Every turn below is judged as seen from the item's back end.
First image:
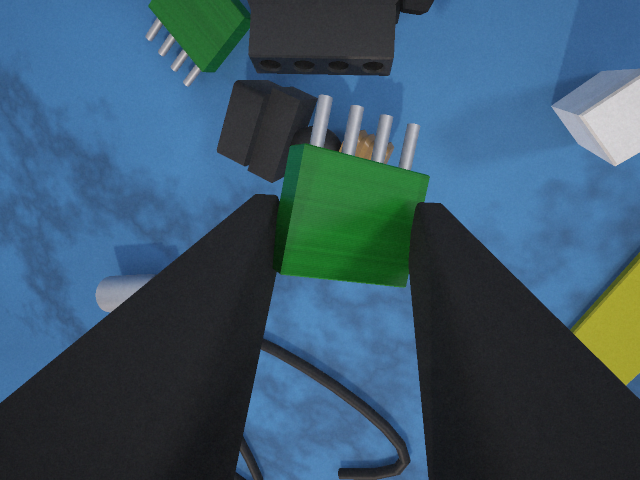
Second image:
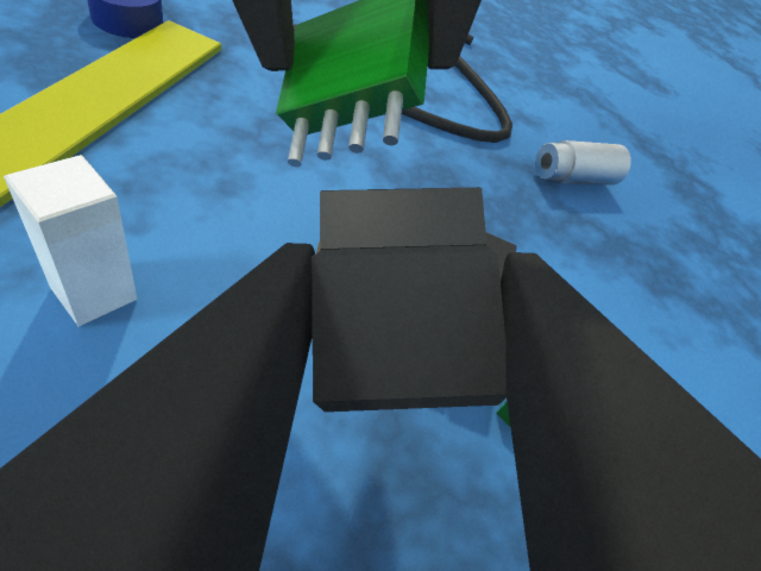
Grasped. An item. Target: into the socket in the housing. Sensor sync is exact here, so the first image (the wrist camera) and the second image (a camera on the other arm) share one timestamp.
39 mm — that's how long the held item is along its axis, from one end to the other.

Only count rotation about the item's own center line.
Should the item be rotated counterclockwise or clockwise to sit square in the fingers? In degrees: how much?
28° counterclockwise

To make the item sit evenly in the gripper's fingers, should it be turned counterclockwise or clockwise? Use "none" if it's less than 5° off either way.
counterclockwise
